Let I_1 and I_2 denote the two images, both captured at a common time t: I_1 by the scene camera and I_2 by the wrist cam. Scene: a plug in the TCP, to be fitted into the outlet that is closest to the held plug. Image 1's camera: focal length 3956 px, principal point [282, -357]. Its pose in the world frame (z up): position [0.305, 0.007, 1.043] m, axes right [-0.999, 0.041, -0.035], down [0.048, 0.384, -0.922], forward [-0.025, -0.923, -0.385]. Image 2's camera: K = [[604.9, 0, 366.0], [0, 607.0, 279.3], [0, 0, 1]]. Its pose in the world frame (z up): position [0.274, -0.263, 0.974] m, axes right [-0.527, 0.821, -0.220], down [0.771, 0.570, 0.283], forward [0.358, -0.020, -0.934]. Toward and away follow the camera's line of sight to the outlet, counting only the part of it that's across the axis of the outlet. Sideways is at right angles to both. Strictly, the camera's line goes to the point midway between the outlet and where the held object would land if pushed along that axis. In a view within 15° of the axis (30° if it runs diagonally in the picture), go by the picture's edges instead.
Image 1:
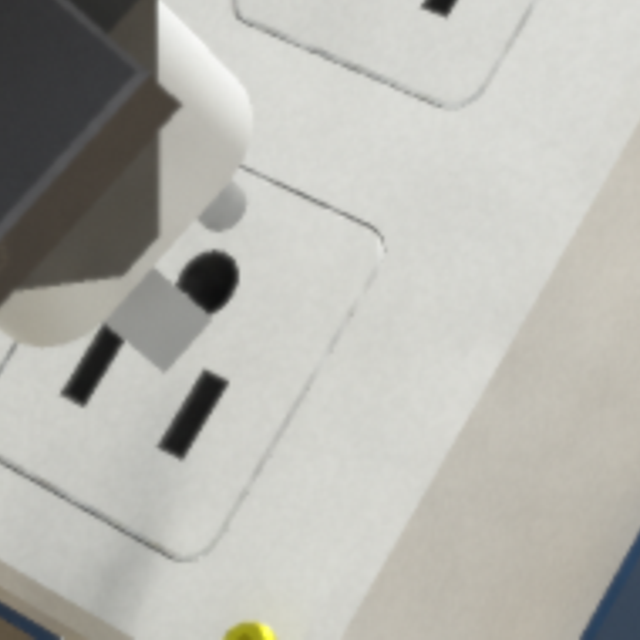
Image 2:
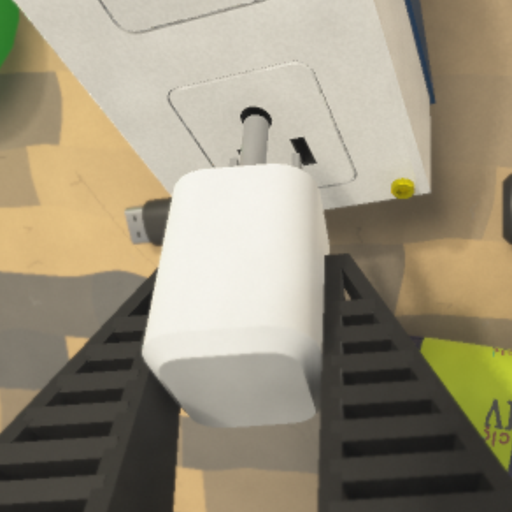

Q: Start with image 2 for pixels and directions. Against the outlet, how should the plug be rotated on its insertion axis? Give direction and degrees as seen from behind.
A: Anticlockwise 13°
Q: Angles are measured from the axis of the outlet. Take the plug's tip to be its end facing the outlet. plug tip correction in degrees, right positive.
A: 5
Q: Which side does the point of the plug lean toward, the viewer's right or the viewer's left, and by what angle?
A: The viewer's left, 5°
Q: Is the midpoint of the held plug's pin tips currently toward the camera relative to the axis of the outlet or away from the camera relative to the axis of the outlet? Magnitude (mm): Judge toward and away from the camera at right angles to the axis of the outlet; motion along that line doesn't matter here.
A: toward, 6.1 mm
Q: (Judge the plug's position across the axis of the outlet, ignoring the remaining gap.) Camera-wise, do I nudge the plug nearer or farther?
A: farther
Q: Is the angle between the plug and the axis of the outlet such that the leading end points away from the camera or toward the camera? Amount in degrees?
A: away, 3 degrees
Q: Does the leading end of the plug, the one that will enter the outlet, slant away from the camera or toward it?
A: away
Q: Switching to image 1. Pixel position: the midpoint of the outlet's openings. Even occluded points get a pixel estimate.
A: [173, 339]
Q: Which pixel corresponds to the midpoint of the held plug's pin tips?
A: [180, 258]
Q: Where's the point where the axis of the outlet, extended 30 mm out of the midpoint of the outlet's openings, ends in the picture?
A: [1, 199]
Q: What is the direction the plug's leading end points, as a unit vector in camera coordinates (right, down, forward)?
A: [0.39, 0.49, 0.78]
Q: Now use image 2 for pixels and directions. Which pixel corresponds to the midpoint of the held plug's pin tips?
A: [262, 146]
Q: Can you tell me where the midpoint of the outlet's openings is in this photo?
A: [267, 139]
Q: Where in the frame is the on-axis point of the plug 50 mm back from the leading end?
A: [244, 370]
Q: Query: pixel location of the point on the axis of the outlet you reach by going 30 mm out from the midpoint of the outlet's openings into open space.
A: [244, 250]
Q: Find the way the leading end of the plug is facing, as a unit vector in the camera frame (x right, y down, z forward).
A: [-0.05, -0.81, 0.59]
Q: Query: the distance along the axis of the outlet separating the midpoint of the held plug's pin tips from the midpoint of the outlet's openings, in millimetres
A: 8.6 mm
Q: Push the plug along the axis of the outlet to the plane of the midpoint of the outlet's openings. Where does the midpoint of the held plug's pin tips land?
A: [268, 117]
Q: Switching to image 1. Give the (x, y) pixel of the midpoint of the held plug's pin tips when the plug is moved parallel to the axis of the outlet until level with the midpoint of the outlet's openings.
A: [226, 297]
